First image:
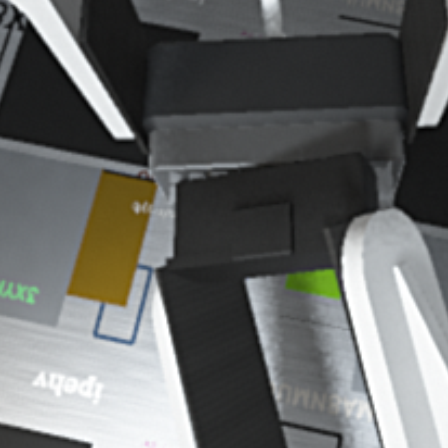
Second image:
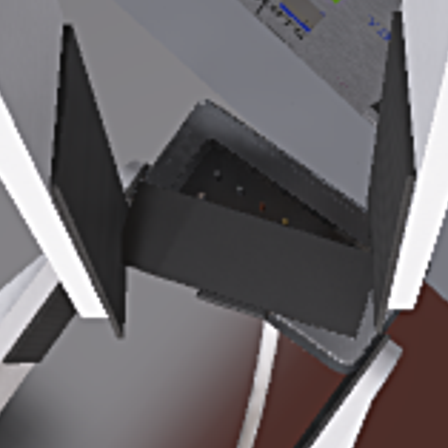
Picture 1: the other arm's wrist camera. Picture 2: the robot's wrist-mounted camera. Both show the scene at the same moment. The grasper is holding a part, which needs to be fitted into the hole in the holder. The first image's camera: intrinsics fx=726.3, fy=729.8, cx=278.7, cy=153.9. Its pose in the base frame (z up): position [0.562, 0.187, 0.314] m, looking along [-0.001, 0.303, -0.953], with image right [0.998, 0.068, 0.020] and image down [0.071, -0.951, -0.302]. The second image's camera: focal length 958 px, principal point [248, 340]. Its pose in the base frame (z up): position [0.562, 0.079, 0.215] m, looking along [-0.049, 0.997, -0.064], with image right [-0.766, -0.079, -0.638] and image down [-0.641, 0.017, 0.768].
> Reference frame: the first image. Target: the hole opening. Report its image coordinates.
[278, 186]

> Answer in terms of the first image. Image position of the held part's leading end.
[275, 177]

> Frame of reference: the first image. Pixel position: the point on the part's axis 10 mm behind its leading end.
[276, 236]

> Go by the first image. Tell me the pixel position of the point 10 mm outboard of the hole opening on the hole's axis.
[280, 241]

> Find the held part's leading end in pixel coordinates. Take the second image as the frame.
[251, 268]

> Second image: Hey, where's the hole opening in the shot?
[276, 231]

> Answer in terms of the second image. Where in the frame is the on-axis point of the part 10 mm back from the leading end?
[248, 262]

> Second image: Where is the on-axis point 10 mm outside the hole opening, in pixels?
[275, 222]

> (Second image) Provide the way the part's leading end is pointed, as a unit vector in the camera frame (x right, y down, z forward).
[0.05, 0.01, 1.00]

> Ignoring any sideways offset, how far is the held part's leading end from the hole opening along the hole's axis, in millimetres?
0.9 mm

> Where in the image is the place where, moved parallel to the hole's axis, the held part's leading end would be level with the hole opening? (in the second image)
[251, 268]

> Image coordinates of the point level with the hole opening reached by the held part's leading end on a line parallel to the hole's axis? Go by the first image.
[275, 172]

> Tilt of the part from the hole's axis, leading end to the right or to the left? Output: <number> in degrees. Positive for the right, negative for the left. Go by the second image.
0.0

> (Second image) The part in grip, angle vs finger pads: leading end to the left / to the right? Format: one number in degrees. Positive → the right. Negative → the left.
0.5

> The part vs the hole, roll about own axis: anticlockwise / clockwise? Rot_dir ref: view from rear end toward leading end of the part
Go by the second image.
Anticlockwise

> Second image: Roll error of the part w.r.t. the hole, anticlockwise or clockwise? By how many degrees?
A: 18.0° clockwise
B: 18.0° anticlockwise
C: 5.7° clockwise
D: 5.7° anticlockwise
B

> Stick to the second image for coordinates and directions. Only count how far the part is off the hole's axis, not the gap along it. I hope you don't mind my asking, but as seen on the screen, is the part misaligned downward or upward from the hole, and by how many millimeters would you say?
Downward, 5.6 mm

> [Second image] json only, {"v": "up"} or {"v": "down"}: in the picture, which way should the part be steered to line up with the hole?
{"v": "up"}

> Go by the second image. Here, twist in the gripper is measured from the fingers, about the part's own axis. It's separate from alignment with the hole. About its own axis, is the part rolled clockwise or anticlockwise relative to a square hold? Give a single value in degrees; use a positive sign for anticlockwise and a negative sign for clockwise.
-19.3
